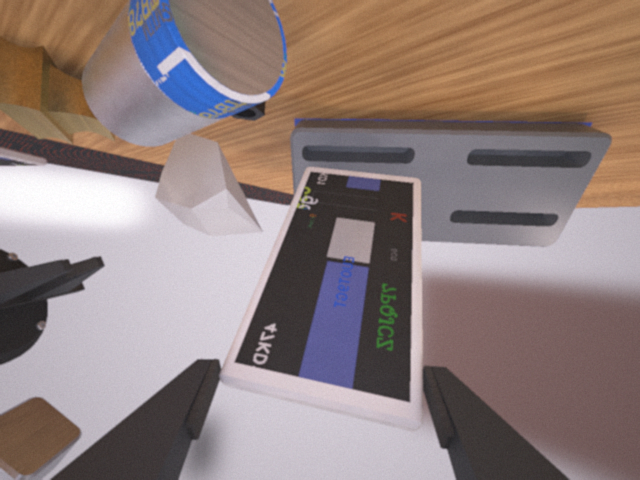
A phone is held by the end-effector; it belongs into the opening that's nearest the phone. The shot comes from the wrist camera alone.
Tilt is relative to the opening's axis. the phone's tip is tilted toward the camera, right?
yes
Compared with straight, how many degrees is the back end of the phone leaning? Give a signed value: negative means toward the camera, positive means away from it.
+13°
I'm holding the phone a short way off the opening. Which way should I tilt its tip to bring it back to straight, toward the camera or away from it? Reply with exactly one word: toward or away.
away
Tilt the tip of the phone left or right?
Left
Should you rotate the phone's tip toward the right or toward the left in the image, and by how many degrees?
Toward the left, 9°
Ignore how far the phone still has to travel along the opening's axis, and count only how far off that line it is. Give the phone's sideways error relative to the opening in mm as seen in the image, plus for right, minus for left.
+1.2 mm
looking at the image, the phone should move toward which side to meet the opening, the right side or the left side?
the left side
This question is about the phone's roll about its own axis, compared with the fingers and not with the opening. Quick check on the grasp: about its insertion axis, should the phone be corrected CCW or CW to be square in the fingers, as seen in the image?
CW
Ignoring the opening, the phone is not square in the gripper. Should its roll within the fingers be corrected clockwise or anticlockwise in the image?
Clockwise
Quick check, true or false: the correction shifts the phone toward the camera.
True
